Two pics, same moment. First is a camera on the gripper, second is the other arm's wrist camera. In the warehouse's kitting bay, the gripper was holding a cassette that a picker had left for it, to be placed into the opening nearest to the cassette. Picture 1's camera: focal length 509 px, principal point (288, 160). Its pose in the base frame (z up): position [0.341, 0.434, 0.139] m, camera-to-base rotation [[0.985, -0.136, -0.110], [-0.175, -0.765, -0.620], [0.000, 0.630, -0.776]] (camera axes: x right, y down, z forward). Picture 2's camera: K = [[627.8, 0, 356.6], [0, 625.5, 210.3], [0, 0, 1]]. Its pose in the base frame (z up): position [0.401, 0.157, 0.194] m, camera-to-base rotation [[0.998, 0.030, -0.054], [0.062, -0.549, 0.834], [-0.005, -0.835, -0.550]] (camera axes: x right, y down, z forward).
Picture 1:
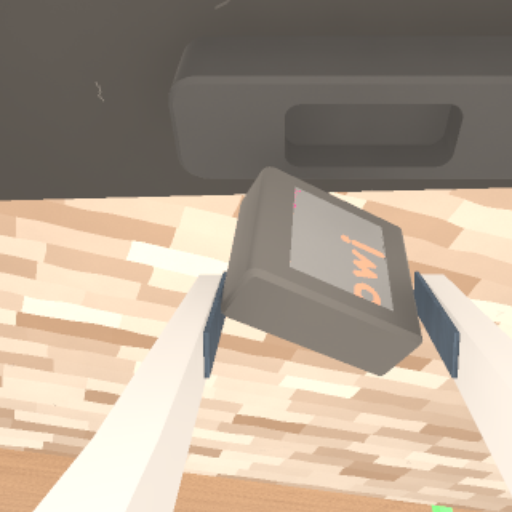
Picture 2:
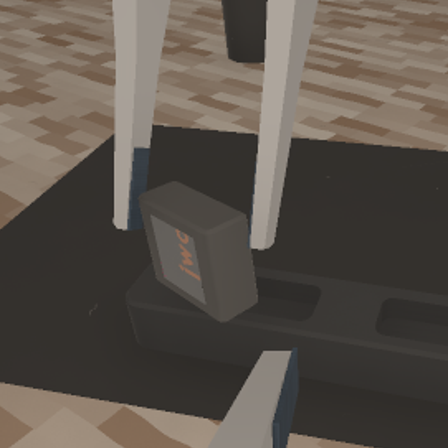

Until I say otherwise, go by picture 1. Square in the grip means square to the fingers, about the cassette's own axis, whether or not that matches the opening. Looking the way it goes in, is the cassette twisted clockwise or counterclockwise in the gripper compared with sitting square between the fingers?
It's twisted clockwise in the gripper.

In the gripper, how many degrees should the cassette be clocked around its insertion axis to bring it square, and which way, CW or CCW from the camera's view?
28.9° CCW

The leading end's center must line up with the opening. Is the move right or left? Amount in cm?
1.63 cm right

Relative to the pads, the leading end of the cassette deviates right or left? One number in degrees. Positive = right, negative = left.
3.0

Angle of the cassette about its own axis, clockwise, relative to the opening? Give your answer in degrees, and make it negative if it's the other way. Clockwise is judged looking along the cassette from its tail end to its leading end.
28.8

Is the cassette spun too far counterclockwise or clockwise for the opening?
Clockwise

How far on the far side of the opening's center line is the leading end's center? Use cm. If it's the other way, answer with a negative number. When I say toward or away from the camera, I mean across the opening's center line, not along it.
1.45

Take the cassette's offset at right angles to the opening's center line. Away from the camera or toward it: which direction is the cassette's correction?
Toward the camera.

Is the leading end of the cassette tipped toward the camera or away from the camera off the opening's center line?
Away

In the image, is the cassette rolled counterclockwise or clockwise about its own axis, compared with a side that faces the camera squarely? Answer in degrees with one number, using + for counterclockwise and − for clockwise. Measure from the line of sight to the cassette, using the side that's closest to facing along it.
-31.2
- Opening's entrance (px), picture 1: (371, 137)
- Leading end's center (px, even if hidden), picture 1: (322, 216)
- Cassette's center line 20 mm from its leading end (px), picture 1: (322, 270)
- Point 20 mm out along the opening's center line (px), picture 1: (381, 185)
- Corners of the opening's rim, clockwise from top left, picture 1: (284, 104), (466, 104), (450, 167), (284, 167)
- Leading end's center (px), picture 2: (206, 291)
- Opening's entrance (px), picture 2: (260, 295)
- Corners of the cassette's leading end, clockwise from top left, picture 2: (159, 280), (191, 263), (256, 303), (223, 323)
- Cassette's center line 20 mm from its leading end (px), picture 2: (197, 246)
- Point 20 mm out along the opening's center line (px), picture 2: (255, 255)
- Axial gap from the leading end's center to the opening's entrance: 1.36 cm
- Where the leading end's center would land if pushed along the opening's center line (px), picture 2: (211, 318)
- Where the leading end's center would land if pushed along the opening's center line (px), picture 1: (319, 183)
